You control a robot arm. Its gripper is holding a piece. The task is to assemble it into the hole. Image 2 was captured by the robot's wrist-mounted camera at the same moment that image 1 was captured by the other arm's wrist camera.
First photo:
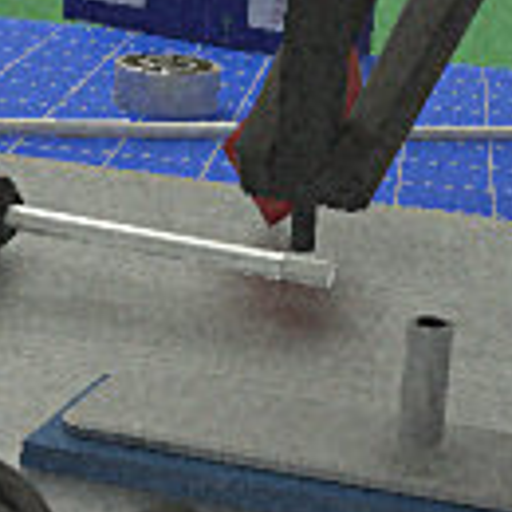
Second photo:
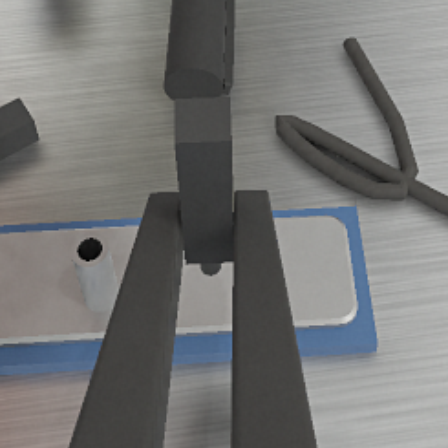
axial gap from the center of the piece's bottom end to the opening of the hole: 6.0 mm
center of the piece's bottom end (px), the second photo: (210, 266)
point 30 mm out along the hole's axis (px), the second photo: (67, 162)
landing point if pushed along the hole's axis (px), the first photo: (298, 284)
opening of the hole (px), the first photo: (431, 323)
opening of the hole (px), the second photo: (89, 249)
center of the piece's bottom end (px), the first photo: (301, 249)
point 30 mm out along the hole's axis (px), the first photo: (450, 136)
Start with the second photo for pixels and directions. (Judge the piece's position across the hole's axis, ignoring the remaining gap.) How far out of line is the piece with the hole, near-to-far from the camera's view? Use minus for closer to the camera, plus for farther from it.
-12.6 mm
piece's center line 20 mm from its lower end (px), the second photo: (207, 208)
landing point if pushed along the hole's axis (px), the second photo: (212, 281)
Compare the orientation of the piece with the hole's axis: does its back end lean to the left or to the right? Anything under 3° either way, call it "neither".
neither
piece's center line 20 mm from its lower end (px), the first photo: (310, 128)
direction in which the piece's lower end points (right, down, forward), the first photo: [-0.10, 0.97, 0.21]
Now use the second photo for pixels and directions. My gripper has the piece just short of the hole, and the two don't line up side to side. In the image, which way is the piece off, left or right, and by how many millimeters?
Right, 22.0 mm
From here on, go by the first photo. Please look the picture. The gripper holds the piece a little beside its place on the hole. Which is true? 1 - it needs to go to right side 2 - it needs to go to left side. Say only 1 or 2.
1
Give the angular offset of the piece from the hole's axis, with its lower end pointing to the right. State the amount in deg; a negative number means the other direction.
0.8
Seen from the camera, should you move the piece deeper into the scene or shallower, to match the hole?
Shallower
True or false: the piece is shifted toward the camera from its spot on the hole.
False
